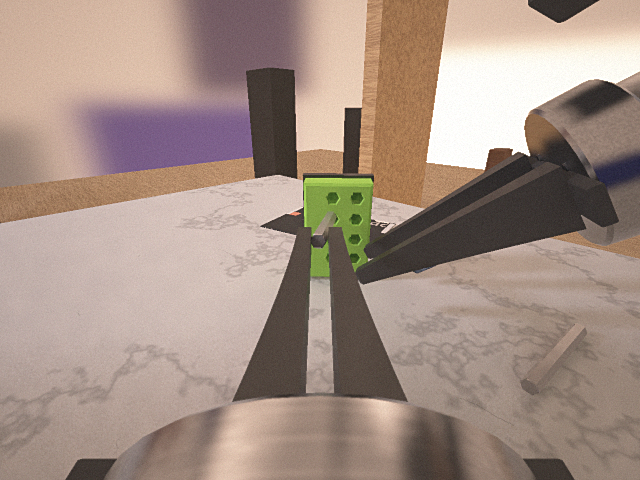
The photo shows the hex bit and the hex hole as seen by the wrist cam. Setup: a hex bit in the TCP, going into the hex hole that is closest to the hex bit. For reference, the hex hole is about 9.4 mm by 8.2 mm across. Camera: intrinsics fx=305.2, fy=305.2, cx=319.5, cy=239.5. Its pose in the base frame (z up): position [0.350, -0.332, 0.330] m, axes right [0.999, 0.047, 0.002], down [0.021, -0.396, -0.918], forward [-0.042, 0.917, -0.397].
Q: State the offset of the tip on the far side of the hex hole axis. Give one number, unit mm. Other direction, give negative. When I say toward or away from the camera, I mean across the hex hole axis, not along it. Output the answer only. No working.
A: -3.6

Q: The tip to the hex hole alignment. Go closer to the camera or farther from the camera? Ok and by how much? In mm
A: Farther, 3.6 mm

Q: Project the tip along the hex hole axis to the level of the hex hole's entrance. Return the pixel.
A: [330, 214]

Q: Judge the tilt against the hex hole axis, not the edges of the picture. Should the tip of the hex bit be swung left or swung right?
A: It should be swung left.

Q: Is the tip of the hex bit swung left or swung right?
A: It's swung right.

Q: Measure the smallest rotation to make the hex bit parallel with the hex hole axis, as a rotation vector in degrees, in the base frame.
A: [9, 0, 4]

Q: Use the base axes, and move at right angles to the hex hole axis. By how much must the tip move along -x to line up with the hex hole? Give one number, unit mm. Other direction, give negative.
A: -1.1

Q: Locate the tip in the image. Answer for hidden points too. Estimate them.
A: [330, 216]

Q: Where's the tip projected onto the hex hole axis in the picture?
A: [332, 221]

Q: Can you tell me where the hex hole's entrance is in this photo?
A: [332, 219]

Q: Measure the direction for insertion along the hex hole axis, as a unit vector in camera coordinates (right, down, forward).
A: [0.05, -0.40, 0.92]

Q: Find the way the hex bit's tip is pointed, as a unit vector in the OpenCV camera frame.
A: [0.12, -0.25, 0.96]

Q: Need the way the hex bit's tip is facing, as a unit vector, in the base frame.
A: [0.08, 0.99, -0.15]

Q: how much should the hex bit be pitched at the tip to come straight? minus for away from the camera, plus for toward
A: +8.7°

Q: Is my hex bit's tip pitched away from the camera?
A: Yes.

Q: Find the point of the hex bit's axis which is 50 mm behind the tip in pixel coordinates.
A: [322, 231]
